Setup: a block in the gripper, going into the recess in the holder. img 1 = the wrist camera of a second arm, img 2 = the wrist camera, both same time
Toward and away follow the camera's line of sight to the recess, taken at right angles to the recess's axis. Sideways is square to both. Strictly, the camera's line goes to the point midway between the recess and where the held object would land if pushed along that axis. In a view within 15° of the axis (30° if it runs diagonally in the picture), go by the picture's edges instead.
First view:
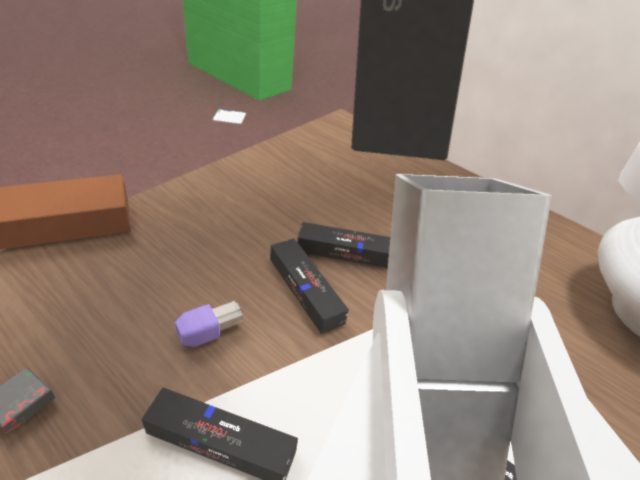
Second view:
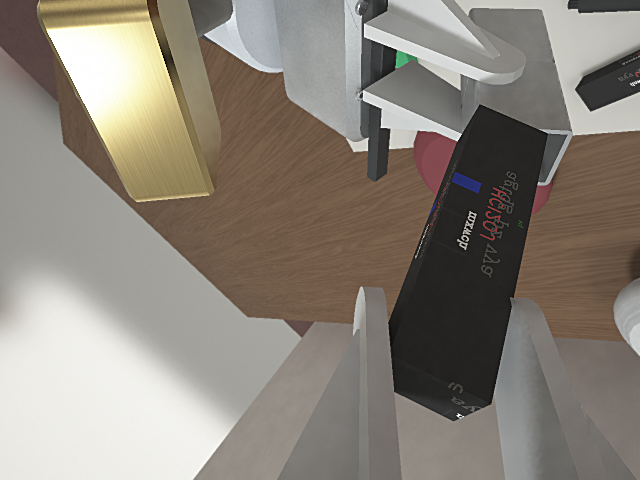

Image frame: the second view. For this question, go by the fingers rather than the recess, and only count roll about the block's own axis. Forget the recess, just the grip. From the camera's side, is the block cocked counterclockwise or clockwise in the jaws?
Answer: clockwise
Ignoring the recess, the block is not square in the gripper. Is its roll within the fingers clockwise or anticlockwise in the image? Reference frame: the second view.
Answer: Clockwise
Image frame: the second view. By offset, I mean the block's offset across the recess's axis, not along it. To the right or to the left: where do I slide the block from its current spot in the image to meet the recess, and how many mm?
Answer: To the right, 2.9 mm
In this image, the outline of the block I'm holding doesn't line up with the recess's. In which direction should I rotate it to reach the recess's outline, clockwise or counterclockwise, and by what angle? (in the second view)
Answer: Counterclockwise, 14°.
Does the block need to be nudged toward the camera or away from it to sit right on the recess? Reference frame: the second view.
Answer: Away from it
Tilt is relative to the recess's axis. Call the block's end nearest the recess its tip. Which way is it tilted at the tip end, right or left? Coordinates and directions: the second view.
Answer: right
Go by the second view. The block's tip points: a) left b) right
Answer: b
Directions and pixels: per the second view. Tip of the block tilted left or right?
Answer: Right
